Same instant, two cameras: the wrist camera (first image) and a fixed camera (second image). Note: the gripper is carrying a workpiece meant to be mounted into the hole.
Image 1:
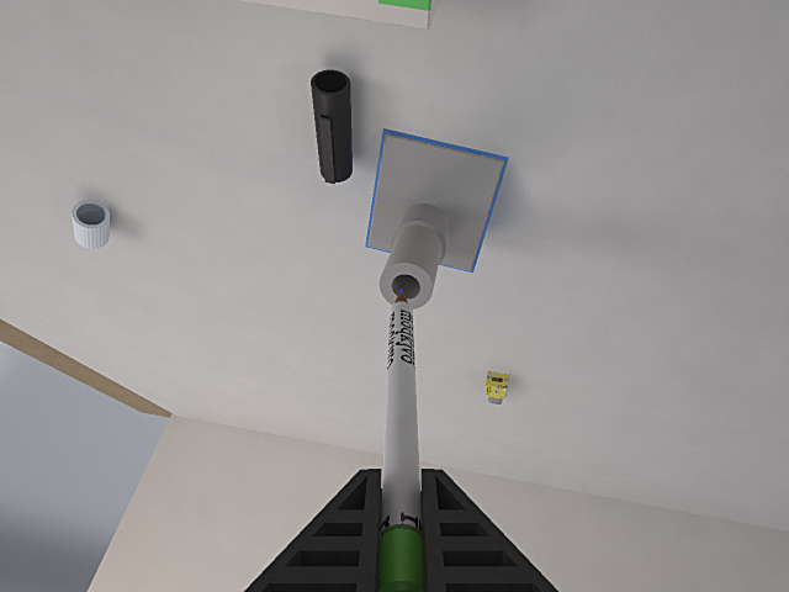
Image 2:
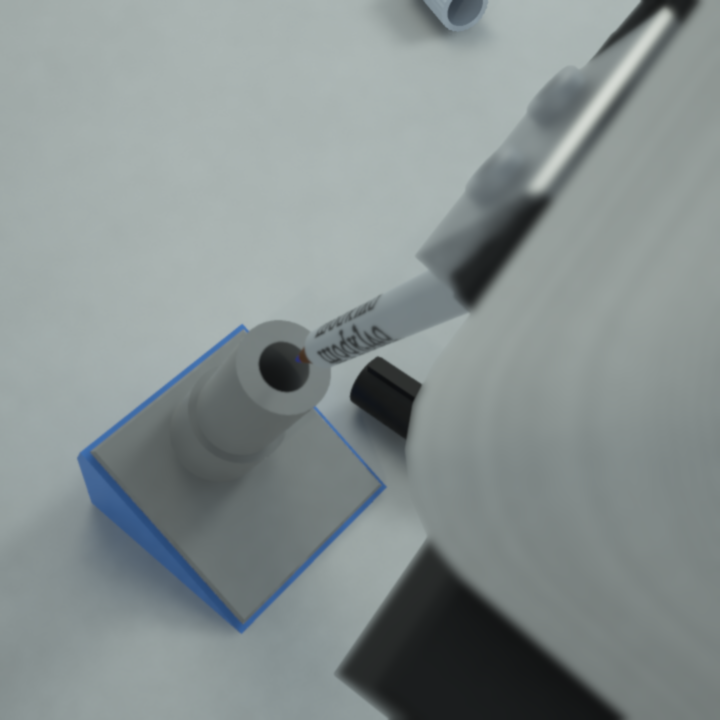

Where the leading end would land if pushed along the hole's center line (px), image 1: [403, 284]
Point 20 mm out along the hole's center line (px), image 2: [317, 333]
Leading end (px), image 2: [297, 359]
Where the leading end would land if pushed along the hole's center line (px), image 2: [291, 366]
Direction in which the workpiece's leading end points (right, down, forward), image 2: [-0.36, 0.14, 0.92]
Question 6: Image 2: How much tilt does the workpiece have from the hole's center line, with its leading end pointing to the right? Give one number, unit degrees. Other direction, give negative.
+1
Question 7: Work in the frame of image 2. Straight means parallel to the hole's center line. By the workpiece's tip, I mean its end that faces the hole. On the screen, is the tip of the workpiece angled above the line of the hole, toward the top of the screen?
Yes
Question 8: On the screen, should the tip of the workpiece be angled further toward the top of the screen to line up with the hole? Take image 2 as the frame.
No
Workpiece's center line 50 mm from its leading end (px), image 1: [401, 368]
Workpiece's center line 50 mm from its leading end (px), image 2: [391, 316]
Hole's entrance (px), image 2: [284, 366]
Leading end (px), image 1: [401, 289]
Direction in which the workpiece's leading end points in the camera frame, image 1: [0.00, -0.46, 0.89]
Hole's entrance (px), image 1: [405, 286]
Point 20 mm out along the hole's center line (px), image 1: [396, 316]
